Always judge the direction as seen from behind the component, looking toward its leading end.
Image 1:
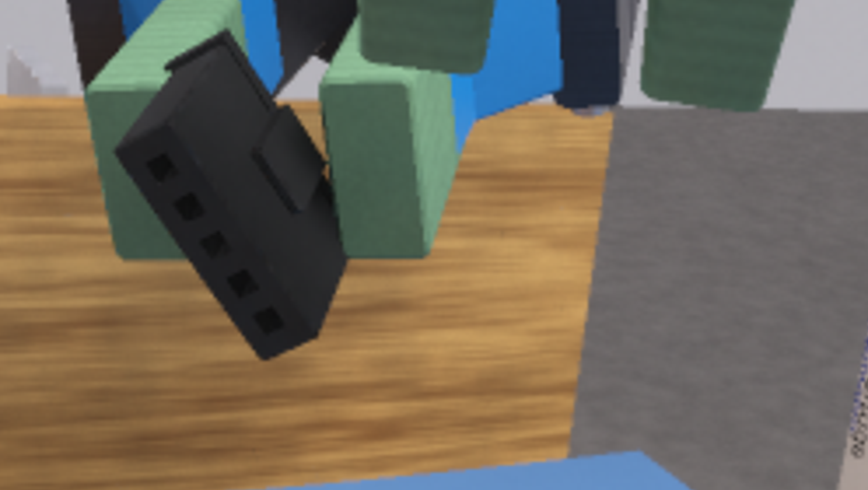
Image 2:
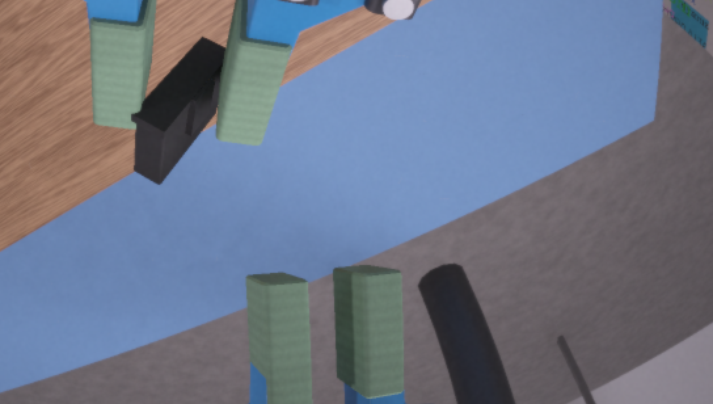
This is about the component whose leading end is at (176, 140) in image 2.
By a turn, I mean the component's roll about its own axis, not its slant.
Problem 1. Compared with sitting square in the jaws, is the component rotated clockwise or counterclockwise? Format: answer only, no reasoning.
clockwise
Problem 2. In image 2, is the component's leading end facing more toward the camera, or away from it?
away
